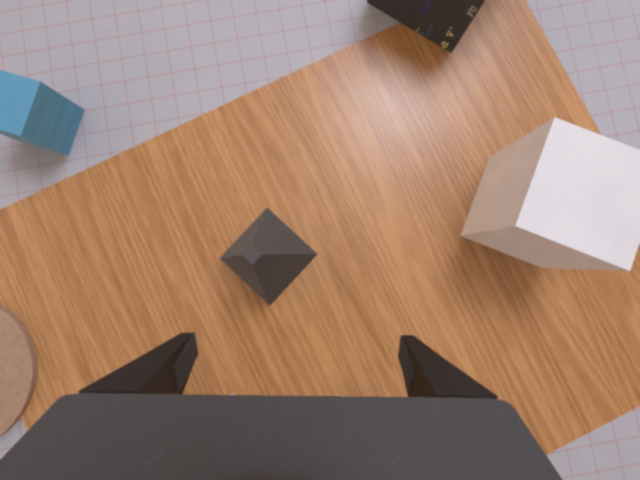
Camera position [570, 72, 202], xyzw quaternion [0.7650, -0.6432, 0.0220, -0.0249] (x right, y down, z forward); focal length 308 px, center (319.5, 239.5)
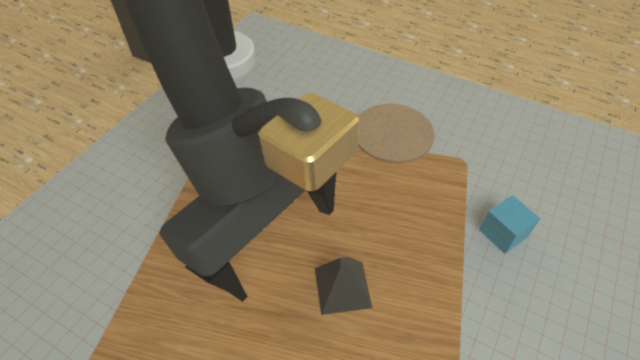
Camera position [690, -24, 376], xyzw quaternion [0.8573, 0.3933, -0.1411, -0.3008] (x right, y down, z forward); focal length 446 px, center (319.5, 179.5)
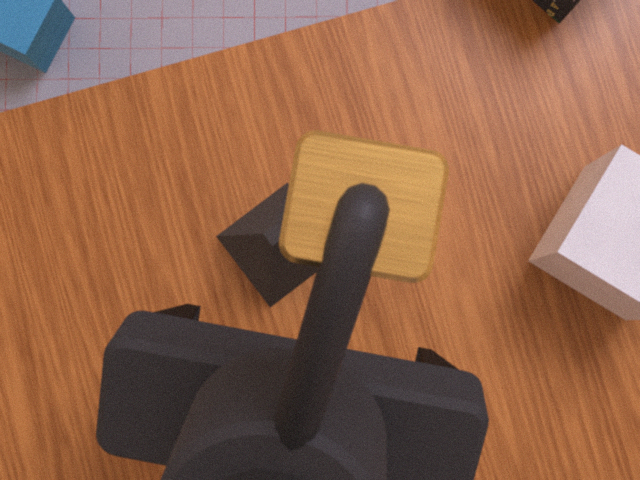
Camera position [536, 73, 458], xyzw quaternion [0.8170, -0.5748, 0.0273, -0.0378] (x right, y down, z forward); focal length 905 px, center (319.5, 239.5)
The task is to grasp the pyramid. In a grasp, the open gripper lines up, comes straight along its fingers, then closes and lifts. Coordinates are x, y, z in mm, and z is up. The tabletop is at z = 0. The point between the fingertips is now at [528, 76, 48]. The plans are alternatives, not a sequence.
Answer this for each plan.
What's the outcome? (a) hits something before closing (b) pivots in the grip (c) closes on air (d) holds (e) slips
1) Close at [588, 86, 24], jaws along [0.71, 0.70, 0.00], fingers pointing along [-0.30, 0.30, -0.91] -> c
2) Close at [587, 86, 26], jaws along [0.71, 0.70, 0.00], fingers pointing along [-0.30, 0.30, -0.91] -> c
